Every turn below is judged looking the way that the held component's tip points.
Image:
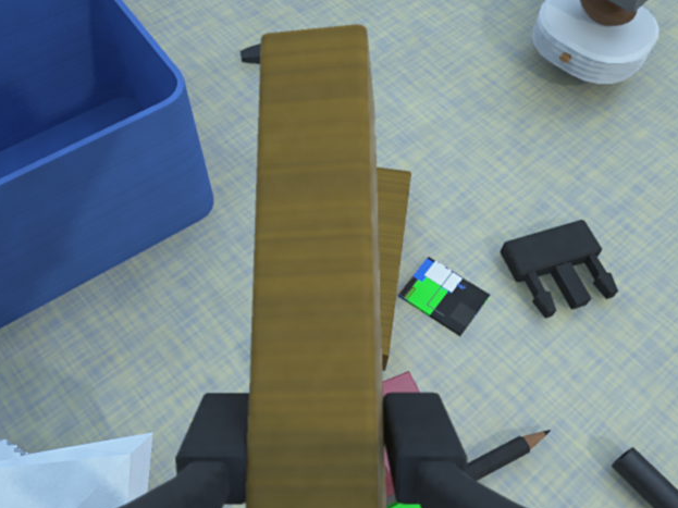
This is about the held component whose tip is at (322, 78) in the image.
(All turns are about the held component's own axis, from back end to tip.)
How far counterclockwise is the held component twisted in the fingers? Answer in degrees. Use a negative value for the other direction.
8
